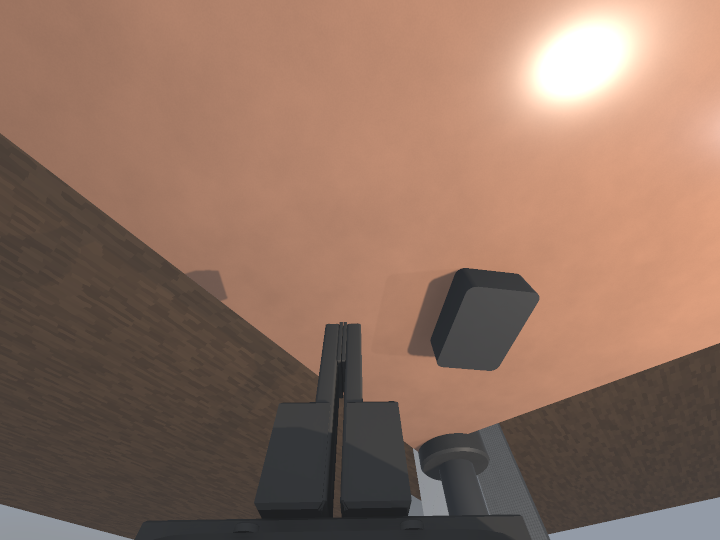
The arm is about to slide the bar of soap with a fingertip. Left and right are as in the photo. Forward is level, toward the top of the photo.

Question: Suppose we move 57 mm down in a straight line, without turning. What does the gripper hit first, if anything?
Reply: Nothing
